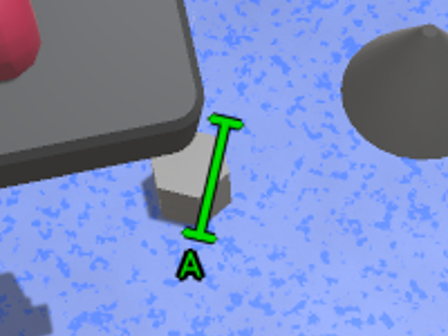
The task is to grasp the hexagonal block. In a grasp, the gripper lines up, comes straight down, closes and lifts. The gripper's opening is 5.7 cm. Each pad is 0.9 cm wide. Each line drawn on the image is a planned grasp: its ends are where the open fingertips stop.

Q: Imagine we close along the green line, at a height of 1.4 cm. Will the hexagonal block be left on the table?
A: No.
